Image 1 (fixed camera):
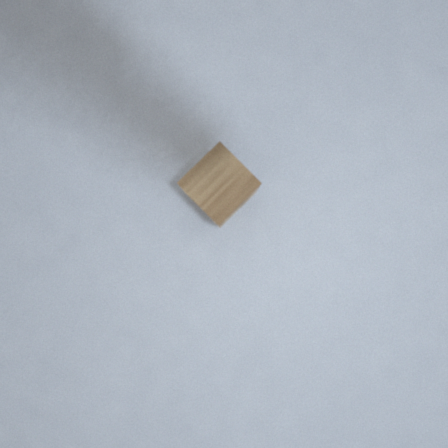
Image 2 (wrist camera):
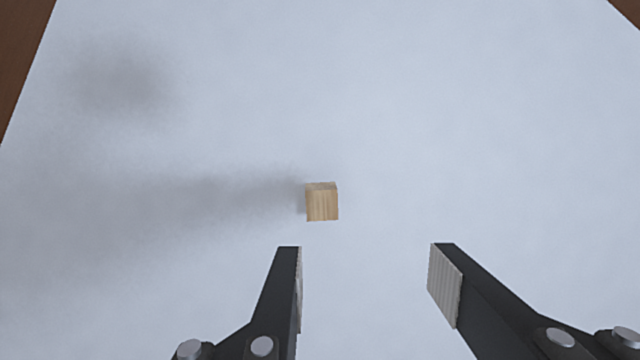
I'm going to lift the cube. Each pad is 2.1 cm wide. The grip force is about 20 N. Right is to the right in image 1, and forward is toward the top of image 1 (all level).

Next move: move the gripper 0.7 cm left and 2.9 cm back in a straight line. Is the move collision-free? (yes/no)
yes
